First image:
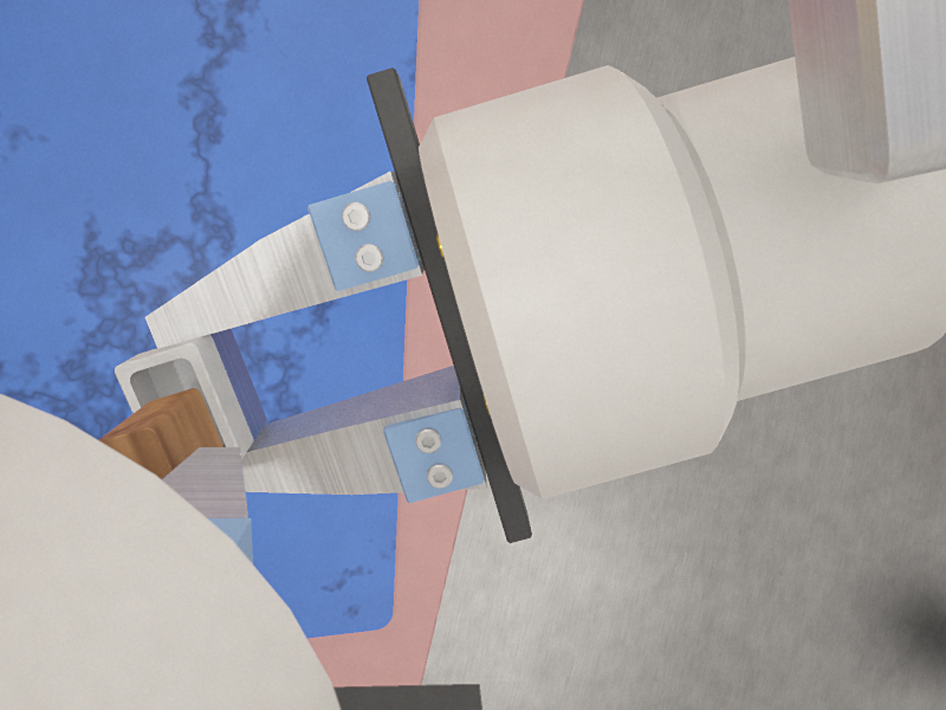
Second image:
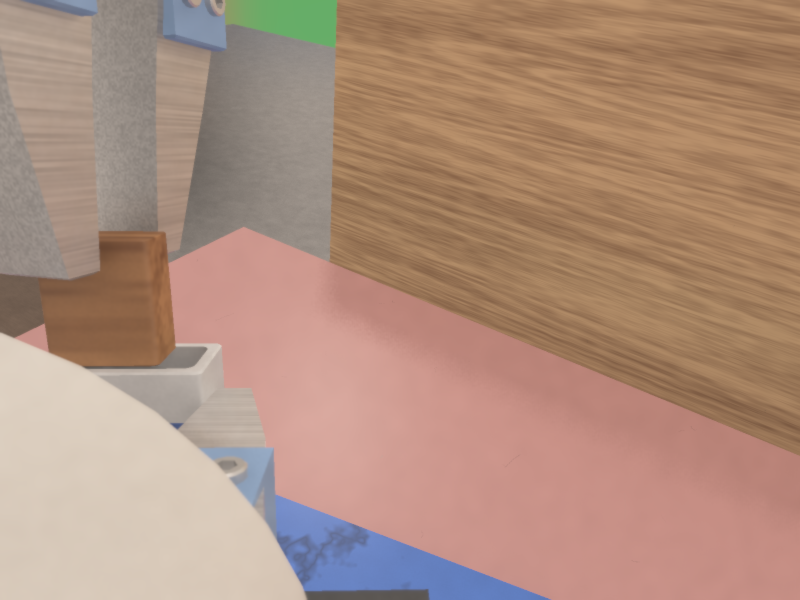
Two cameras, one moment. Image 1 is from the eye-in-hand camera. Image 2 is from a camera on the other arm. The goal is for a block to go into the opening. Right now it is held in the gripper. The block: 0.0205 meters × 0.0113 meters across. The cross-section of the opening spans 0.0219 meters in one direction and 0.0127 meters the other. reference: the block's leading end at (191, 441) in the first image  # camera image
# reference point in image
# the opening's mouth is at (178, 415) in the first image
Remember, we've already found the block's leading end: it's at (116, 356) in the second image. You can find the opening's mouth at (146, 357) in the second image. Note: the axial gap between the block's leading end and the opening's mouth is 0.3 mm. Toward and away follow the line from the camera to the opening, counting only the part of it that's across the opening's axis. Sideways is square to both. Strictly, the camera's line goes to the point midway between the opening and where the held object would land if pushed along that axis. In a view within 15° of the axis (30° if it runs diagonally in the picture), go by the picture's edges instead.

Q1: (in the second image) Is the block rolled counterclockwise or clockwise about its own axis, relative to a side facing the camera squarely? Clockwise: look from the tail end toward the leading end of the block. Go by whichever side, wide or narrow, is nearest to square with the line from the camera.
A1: Clockwise
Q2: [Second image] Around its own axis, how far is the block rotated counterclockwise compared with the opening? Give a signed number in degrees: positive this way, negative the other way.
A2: 0
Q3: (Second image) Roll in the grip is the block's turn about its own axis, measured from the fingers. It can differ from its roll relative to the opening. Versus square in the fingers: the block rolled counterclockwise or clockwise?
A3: Counterclockwise
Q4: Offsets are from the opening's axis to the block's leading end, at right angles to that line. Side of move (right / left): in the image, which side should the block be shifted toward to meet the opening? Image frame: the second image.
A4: Right
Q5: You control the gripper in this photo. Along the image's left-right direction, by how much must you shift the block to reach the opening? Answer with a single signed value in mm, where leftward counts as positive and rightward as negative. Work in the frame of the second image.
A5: -5.4 mm
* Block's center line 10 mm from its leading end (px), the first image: (173, 459)
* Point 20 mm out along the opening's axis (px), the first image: (139, 451)
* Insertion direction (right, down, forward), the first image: [-0.07, -0.23, 0.97]
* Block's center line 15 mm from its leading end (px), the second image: (107, 282)
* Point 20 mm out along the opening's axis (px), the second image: (136, 258)
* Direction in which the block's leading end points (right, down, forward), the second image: [-0.02, 0.97, 0.26]
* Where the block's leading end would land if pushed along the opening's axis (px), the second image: (116, 357)
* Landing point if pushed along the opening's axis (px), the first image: (191, 440)
